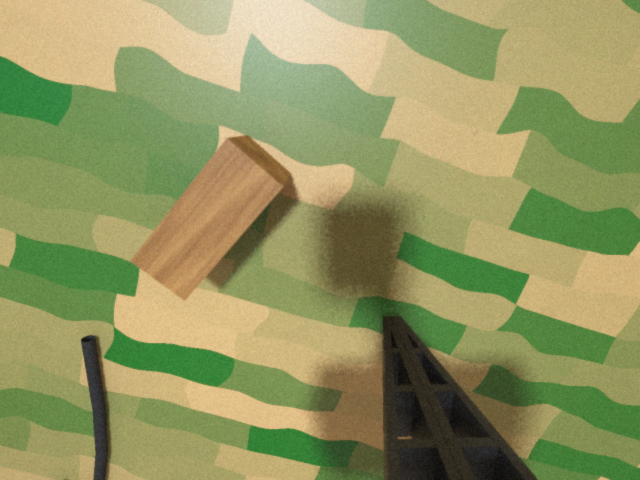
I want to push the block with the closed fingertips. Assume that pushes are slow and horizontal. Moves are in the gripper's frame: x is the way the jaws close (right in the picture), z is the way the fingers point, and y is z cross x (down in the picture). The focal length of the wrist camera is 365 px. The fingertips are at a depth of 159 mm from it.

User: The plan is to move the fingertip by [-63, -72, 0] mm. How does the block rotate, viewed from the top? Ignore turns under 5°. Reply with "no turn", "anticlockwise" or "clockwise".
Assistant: anticlockwise
